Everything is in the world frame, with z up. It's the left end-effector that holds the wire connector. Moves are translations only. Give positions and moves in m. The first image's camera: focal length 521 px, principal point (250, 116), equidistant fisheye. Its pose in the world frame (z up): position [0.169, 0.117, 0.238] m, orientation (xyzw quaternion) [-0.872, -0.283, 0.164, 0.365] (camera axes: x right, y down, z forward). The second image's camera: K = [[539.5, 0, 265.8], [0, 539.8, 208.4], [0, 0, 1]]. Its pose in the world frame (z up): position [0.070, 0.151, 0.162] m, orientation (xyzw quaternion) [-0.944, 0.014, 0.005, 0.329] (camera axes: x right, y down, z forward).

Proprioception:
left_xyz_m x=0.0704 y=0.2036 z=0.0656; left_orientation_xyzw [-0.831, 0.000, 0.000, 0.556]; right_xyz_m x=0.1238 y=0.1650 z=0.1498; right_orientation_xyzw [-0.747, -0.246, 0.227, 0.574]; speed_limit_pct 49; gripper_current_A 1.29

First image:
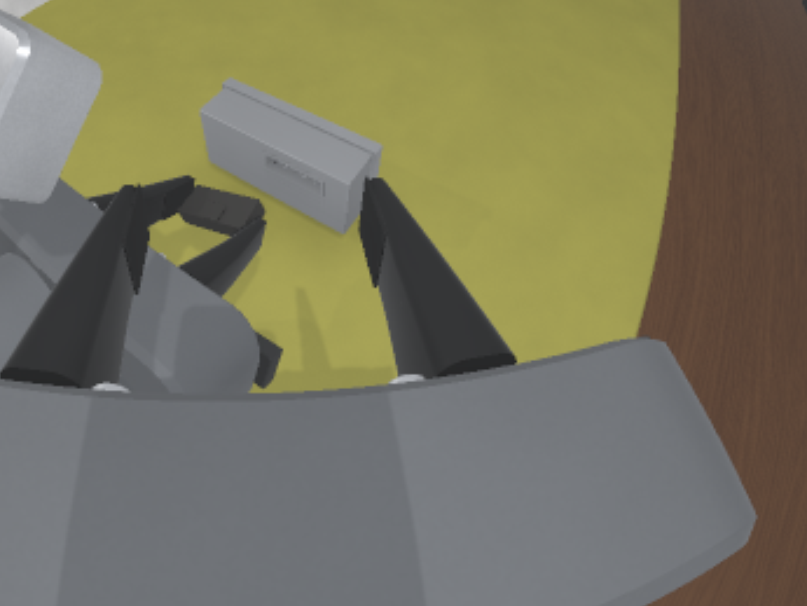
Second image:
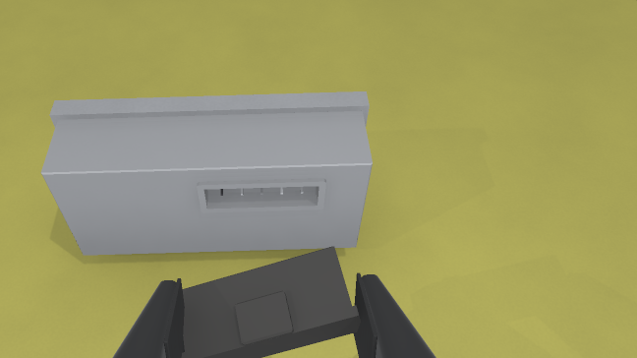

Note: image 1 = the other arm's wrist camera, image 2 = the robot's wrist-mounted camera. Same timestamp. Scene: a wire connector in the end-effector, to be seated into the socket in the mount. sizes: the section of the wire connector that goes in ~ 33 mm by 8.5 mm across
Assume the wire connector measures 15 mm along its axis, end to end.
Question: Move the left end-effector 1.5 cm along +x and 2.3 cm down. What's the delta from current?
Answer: x=0.0150 y=0.0000 z=-0.0230
